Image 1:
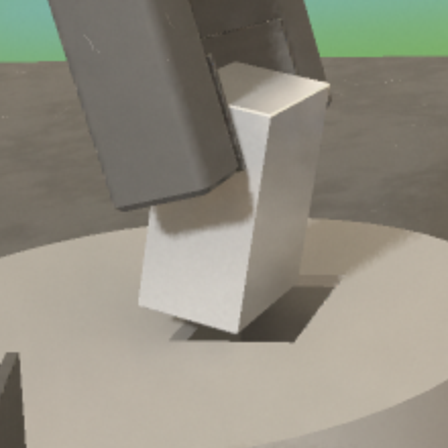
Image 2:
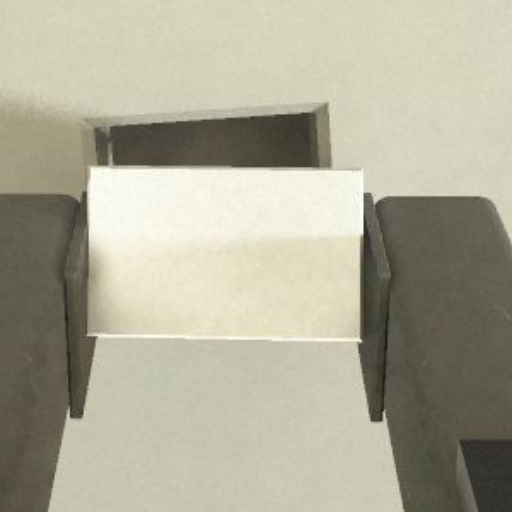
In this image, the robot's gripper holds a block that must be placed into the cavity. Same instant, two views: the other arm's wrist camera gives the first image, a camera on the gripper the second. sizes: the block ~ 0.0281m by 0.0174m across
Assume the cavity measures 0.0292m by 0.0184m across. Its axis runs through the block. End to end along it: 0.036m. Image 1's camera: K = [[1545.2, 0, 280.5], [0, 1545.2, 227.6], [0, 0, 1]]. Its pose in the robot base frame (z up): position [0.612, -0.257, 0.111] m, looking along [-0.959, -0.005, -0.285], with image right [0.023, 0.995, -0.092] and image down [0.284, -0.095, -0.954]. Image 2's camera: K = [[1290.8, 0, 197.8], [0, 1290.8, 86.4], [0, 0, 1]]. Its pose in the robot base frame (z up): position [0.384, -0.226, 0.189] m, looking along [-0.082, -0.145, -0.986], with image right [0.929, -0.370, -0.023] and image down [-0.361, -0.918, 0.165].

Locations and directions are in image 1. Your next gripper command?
Swing the block's rear end 14 degrees left and 3 degrees to the far side, pivoting on its leading end. Turn it 4 degrees counterclockwise, as seen from its rear end. Move the block 6 mm right and 1 mm to the far side. Then guide it straight in.
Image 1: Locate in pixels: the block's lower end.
(220,294)
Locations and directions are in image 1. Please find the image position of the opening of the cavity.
(260,306)
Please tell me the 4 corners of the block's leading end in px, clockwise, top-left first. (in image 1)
(137,306), (206,258), (297,284), (237,335)
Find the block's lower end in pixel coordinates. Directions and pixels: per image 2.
(237,237)
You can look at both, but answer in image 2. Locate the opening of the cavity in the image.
(209,190)
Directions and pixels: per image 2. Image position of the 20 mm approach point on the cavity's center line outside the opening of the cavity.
(207,233)
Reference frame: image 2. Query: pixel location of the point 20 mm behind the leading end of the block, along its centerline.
(230,245)
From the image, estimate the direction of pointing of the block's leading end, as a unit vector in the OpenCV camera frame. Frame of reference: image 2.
[0.07, 0.07, 0.99]
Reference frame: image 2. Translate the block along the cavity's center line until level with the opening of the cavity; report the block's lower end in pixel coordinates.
(237,231)
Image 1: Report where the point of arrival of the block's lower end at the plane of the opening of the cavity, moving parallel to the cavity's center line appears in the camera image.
(222,312)
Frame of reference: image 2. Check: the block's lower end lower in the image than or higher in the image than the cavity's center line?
Lower
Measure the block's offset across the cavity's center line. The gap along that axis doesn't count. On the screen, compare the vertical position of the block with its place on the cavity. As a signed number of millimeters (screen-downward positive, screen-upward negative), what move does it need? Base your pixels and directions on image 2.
-5 mm
